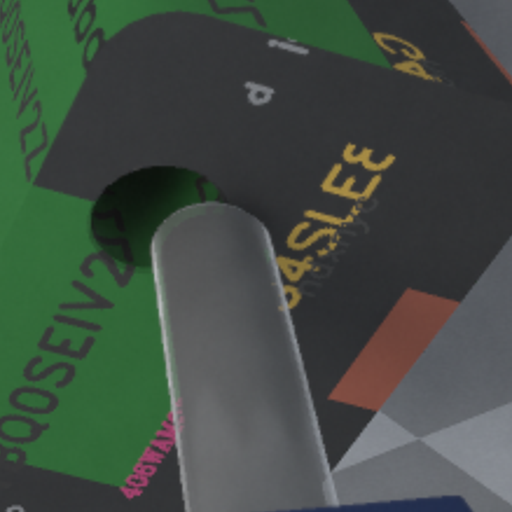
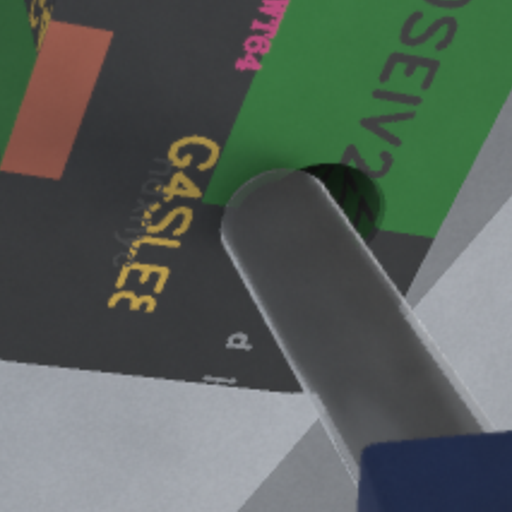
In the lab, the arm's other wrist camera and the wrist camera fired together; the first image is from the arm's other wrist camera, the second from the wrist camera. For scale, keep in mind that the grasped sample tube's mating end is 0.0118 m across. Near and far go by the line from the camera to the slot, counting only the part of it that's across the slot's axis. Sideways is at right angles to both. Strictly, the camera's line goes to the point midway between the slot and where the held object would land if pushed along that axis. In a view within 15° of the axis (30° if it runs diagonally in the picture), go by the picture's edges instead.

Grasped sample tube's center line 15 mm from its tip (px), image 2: [337, 316]
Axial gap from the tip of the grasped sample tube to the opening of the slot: 1 mm
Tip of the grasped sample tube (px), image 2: [271, 212]
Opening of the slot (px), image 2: [318, 218]
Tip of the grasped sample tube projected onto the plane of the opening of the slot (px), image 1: [207, 237]
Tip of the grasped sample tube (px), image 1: [209, 242]
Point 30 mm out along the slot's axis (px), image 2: [440, 466]
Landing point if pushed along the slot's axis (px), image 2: [269, 208]
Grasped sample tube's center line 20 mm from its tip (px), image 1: [240, 401]
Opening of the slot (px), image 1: [157, 220]

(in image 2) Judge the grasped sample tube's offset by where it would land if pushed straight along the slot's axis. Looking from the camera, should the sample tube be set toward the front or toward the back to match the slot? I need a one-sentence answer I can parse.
It should be set toward the back.

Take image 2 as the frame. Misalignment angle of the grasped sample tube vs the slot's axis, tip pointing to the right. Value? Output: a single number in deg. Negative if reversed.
-6

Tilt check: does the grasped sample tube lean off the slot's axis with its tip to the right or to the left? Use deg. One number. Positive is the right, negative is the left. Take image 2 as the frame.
-6

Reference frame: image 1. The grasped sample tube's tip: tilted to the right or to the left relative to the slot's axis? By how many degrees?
6° right

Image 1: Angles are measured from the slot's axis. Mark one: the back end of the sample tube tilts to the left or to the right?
left
